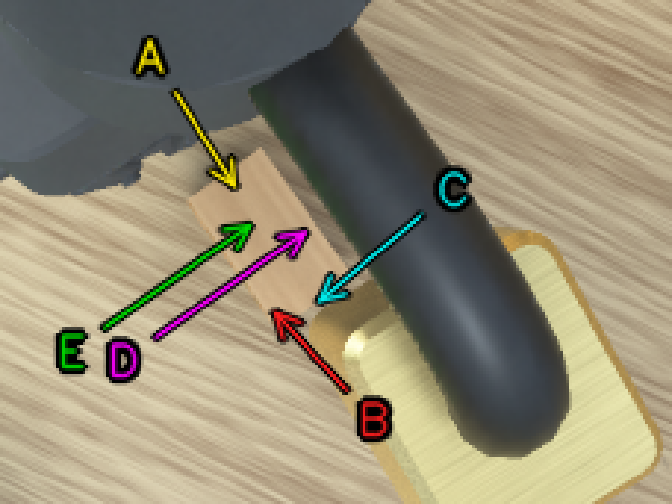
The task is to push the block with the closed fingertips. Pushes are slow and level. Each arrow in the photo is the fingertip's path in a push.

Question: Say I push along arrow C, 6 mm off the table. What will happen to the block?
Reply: It slides, and turns clockwise by about 45° (seen from above).
